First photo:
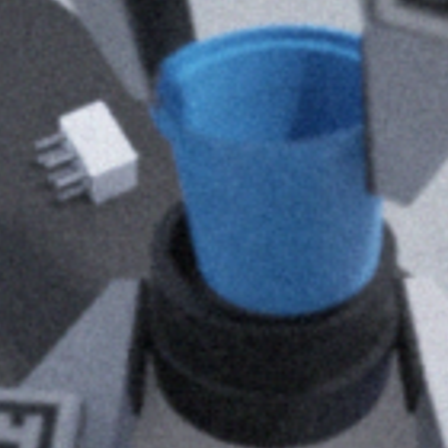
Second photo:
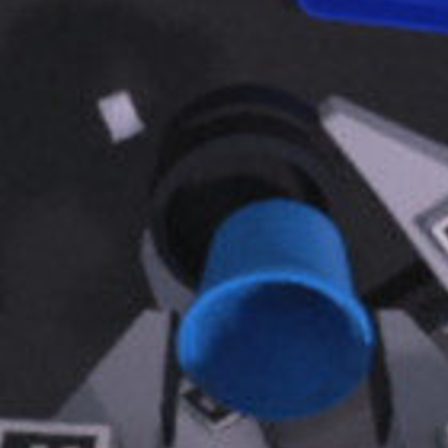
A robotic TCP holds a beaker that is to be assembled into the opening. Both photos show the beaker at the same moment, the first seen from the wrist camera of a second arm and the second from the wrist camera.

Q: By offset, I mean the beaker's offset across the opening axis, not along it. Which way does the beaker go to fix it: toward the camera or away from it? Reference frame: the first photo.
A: Away from the camera, 6.4 mm.

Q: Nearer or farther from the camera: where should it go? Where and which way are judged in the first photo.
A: farther
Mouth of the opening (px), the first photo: (274, 241)
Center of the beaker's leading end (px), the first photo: (288, 249)
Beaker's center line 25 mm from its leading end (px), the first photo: (278, 81)
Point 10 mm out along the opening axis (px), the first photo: (275, 182)
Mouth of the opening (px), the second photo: (247, 227)
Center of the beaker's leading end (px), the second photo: (277, 258)
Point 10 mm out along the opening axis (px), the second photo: (247, 255)
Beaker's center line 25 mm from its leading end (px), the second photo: (274, 350)
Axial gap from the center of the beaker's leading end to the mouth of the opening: 3.9 mm
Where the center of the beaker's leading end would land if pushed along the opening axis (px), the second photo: (276, 247)
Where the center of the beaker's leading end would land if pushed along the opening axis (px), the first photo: (287, 271)
